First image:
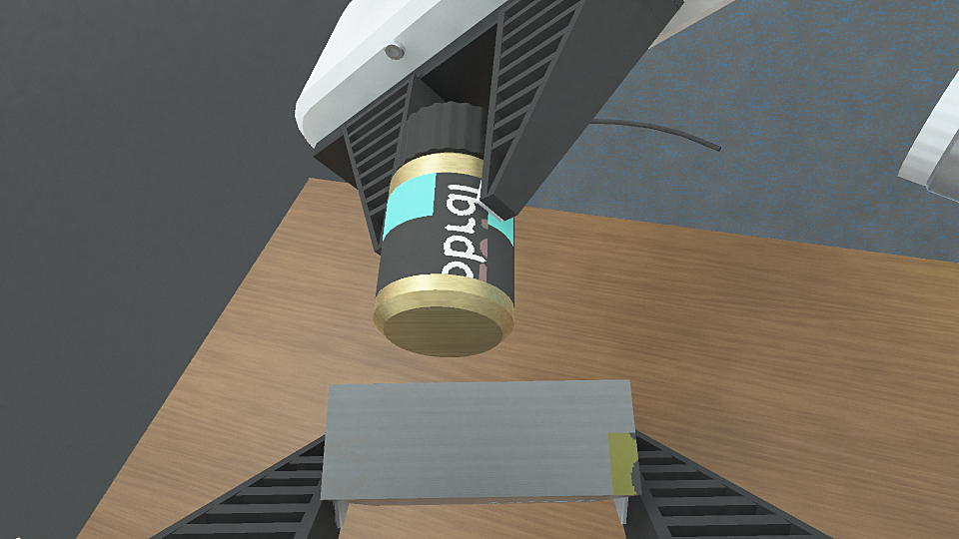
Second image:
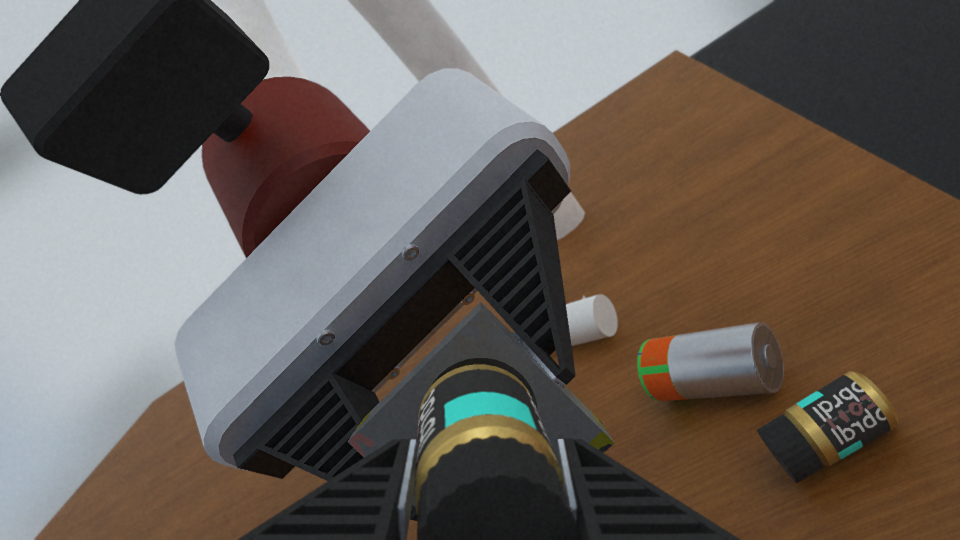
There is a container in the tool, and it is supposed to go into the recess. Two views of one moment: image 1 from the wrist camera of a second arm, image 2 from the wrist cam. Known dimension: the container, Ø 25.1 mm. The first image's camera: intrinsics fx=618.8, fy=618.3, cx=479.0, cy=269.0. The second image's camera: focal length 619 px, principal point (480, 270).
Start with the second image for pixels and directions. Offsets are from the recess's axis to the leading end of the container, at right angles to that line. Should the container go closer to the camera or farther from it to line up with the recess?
Farther

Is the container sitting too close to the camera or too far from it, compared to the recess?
Too close

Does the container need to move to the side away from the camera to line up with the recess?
Yes

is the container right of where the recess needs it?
no

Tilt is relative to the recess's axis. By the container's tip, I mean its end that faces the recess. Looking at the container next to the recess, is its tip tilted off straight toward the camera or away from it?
Its tip is tilted off toward the camera.

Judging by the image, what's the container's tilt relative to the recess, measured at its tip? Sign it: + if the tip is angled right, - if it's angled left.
-5°

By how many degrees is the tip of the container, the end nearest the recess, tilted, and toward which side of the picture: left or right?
5° to the left

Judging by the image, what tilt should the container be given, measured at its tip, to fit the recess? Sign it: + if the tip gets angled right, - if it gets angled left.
5°
